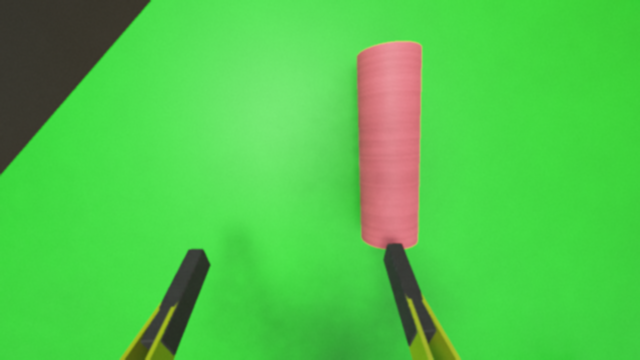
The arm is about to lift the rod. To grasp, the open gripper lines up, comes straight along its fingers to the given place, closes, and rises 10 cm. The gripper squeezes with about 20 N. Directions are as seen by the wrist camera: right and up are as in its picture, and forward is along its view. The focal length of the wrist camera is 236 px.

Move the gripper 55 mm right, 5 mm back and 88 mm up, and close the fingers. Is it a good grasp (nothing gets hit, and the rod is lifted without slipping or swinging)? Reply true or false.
false

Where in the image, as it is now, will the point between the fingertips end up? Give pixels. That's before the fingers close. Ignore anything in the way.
[401, 87]

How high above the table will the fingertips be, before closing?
35 mm

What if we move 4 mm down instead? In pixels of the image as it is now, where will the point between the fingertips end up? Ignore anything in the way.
[297, 261]

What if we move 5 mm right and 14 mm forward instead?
[308, 247]
